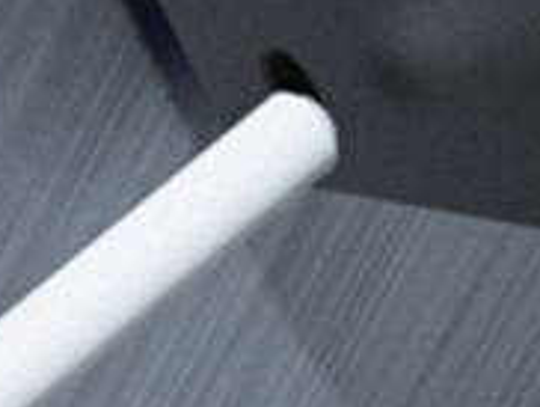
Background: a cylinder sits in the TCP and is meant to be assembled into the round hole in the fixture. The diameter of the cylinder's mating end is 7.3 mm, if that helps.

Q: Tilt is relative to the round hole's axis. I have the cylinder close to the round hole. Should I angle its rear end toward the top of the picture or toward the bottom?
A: Top
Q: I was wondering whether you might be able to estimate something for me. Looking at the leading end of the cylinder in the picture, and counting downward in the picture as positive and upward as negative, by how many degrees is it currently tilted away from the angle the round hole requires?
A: -5°
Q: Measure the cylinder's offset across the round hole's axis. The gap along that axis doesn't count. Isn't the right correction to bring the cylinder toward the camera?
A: No
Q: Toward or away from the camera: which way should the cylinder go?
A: Away from the camera
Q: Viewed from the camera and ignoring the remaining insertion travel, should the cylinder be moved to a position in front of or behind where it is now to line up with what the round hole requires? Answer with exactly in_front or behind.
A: behind
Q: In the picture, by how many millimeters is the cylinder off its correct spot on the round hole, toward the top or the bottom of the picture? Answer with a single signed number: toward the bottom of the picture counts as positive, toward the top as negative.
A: +3.3 mm
